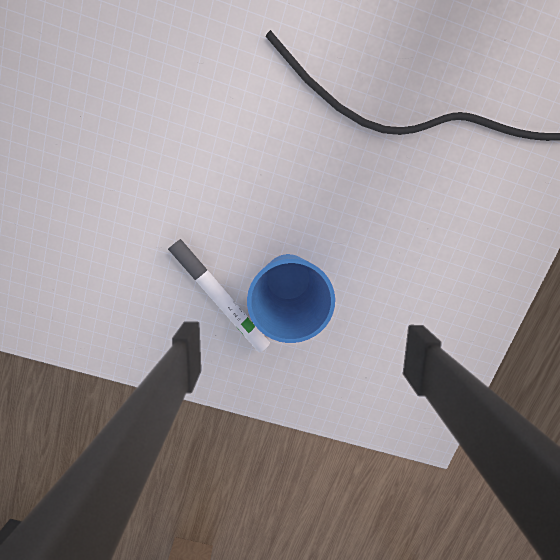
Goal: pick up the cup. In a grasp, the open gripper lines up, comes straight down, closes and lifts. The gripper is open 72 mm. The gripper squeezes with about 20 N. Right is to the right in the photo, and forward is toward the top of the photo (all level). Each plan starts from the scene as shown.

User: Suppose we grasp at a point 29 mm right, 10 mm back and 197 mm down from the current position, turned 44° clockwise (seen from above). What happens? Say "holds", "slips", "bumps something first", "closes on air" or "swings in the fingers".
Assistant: slips

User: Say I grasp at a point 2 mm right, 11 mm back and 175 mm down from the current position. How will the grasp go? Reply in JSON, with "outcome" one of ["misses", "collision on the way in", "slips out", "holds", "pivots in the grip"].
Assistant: {"outcome": "holds"}

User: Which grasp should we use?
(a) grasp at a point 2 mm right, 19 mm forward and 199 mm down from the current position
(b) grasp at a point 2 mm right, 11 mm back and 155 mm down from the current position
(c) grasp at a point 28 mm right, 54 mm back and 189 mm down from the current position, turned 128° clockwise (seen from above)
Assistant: (b)

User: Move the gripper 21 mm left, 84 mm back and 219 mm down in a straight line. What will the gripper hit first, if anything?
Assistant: The cup

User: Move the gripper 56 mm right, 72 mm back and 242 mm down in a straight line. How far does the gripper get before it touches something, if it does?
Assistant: About 187 mm

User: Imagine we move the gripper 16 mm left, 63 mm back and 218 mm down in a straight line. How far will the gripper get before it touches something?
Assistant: About 160 mm
